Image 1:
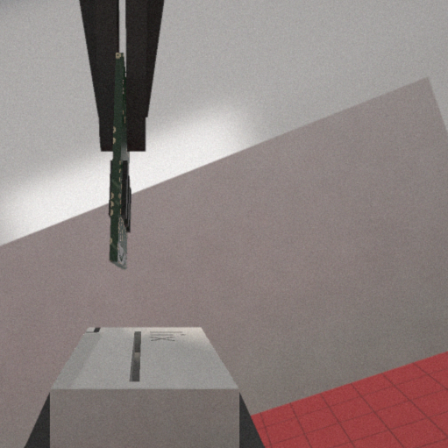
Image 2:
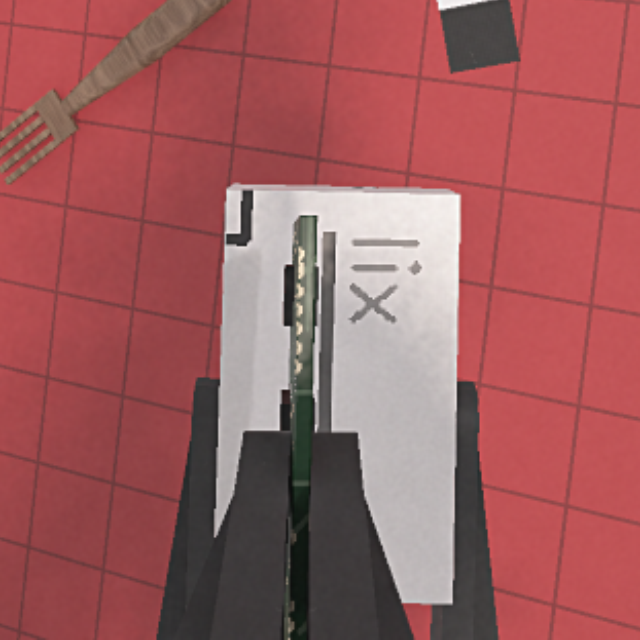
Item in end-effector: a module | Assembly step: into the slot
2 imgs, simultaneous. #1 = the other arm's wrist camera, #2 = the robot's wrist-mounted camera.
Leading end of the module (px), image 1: (119, 266)
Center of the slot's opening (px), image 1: (136, 351)
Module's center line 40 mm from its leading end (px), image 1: (124, 103)
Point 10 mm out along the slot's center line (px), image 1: (136, 307)
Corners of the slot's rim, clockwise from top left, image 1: (134, 331), (141, 331), (139, 381), (129, 381)
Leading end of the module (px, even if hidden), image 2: (294, 416)
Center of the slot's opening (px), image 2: (325, 401)
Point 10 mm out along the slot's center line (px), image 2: (326, 419)
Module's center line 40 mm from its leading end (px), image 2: (301, 484)
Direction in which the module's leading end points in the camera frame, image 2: [-0.07, 0.17, 0.98]
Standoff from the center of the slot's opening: 19.5 mm
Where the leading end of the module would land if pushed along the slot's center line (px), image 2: (296, 381)
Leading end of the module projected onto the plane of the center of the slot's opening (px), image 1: (119, 348)
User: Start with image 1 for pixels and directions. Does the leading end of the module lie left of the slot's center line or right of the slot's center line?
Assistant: Left
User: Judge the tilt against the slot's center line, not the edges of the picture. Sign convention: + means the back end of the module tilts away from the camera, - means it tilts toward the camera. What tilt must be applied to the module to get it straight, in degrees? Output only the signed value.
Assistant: -6
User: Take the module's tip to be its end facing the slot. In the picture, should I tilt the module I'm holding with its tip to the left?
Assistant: No
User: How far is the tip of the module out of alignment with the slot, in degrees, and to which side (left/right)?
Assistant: 2 degrees, left
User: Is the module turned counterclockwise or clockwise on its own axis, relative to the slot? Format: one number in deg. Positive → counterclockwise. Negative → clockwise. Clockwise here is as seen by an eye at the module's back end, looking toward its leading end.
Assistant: 0
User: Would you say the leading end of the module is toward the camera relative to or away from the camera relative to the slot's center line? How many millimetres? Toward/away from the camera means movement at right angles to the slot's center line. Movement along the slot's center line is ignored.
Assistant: Away, 2.8 mm
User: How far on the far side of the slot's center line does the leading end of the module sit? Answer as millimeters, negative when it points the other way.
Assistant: +2.8
